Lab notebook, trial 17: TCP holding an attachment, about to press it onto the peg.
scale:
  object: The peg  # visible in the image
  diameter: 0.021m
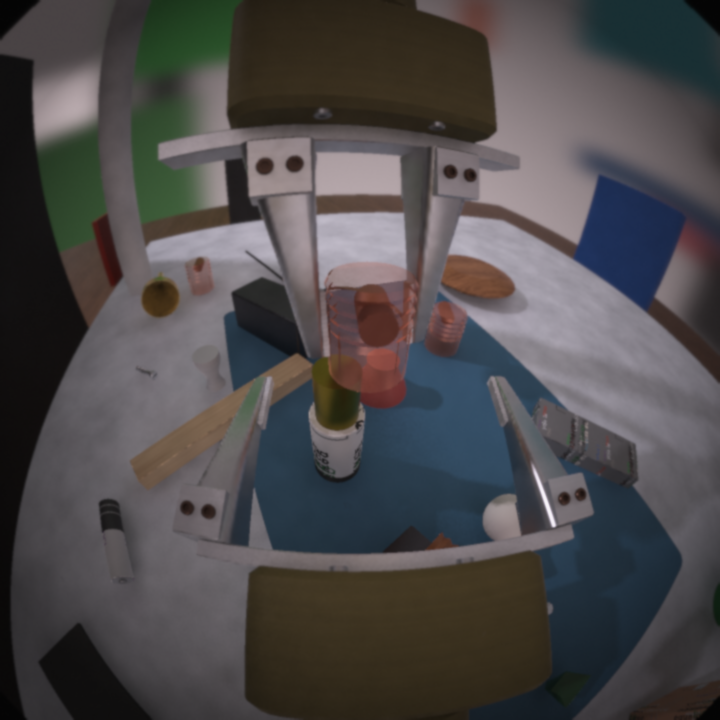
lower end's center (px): x=367, y=367
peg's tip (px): x=337, y=370
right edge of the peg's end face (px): x=362, y=371
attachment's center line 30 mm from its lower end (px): x=370, y=298
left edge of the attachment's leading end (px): x=329, y=366
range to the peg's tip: 12.4 cm
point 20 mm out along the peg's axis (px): x=337, y=331
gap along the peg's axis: 4.6 mm
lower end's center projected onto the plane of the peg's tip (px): x=366, y=375
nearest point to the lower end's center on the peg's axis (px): x=337, y=362

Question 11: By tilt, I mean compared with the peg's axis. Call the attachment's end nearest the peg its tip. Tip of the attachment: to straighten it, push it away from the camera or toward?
Away

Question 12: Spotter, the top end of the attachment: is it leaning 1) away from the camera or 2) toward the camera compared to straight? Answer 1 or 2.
1

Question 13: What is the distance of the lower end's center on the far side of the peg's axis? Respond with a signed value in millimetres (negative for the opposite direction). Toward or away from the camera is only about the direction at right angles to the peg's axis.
-2.0

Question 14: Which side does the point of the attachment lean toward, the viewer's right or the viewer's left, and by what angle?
The viewer's right, 2°

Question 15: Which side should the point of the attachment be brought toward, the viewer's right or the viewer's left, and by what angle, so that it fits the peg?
The viewer's left, 2°
